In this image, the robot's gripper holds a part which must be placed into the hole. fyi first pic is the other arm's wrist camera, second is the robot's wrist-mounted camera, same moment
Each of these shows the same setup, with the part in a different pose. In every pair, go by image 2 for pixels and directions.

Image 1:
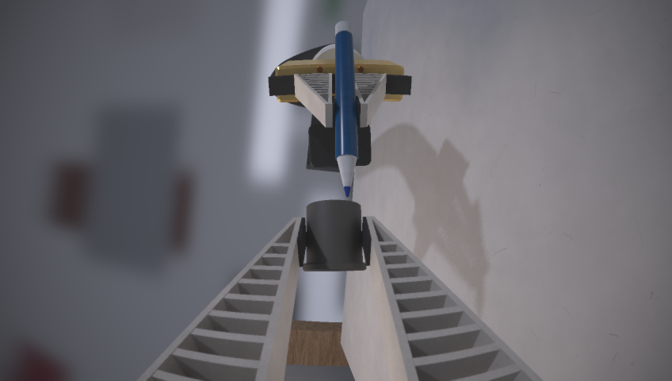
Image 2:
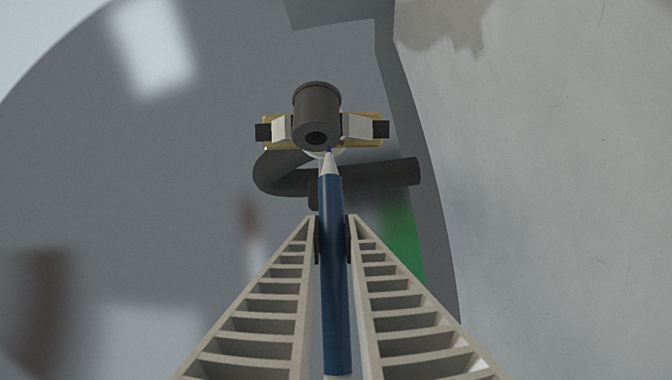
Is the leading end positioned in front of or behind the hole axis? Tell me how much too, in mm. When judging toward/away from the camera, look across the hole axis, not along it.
Behind, 1.2 mm
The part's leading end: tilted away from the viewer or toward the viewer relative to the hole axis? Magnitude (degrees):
0°
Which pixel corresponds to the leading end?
[328, 146]

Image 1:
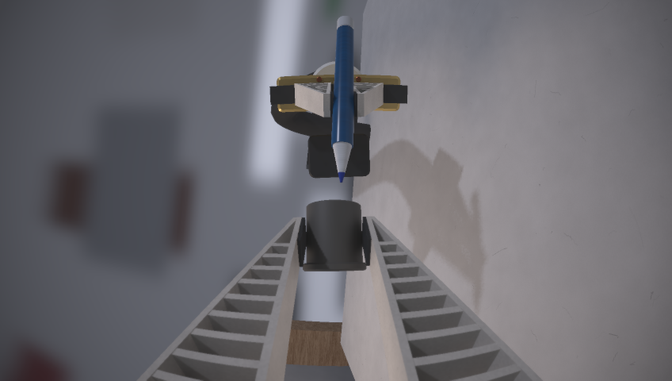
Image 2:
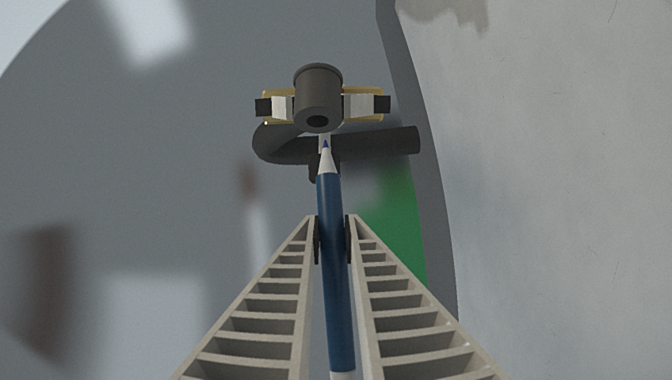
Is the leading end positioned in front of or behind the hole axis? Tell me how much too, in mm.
In front, 1.5 mm
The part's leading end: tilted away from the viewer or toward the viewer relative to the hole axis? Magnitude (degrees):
Toward, 1°
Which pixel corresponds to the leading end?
[325, 140]

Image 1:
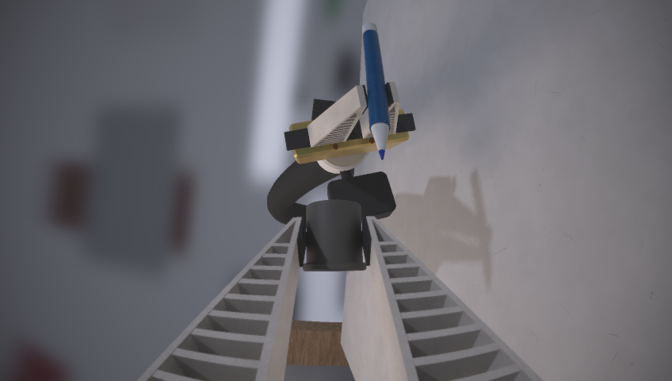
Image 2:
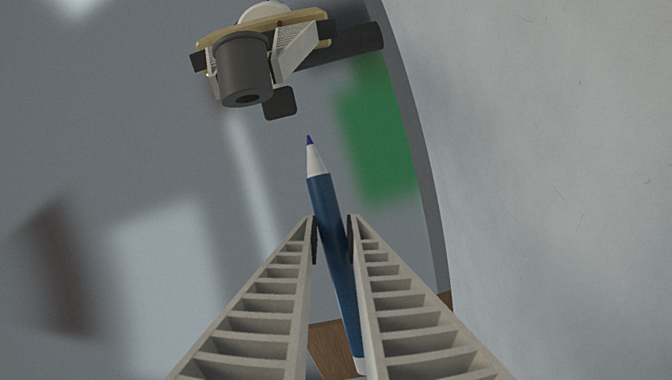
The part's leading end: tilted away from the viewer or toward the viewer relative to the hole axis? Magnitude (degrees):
Away, 7°
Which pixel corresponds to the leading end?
[308, 135]

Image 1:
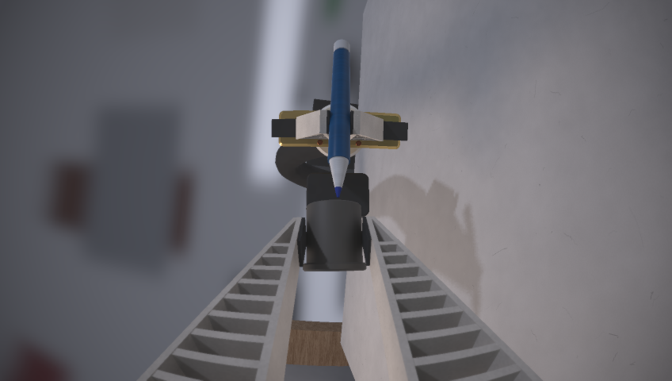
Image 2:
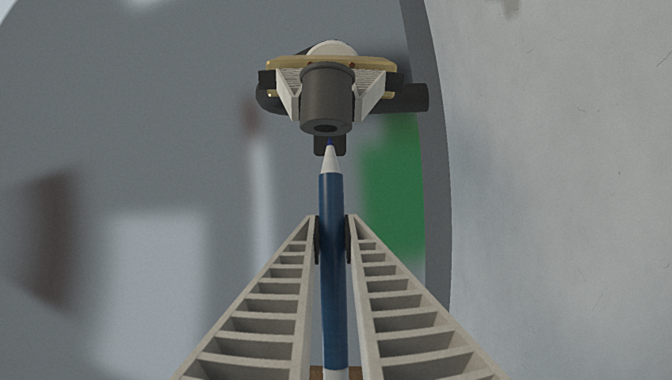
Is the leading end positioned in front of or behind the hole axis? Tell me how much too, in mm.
Behind, 1.3 mm
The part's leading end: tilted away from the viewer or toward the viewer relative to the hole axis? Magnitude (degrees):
Away, 8°
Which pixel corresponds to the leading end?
[329, 137]

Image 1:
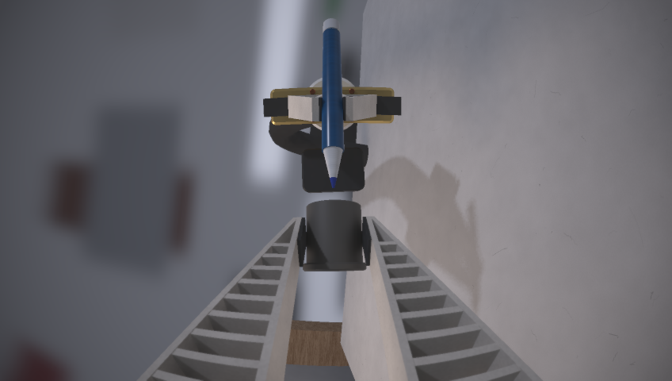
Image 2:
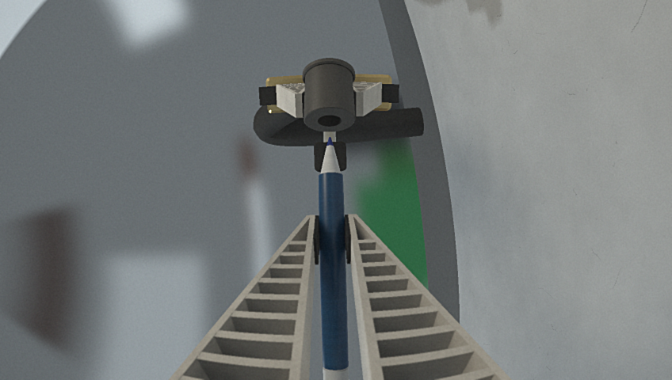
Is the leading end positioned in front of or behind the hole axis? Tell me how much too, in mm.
0.0 mm
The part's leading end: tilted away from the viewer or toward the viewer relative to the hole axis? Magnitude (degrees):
0°
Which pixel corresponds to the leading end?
[329, 137]

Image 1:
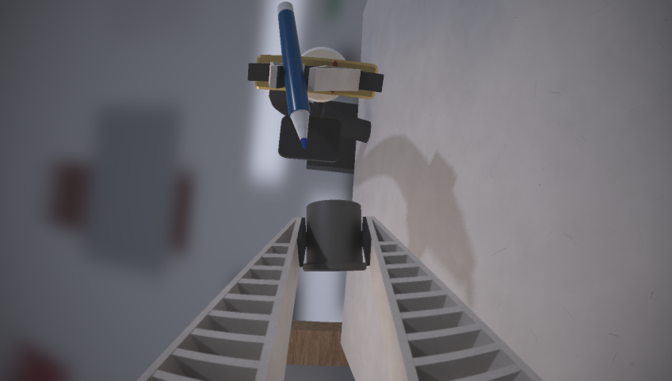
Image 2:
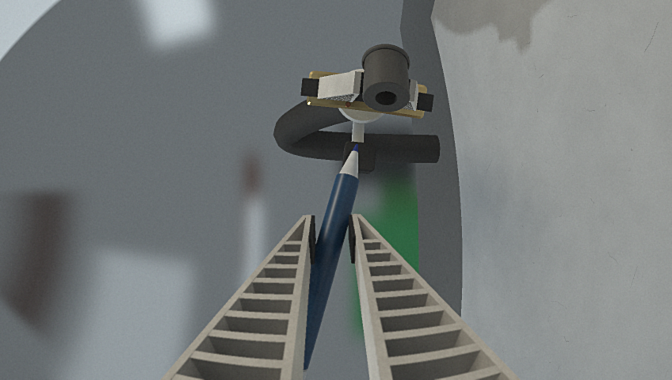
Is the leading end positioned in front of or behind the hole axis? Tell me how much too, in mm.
Behind, 3.9 mm
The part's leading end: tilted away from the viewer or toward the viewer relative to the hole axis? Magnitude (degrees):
Away, 2°
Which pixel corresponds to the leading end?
[357, 144]
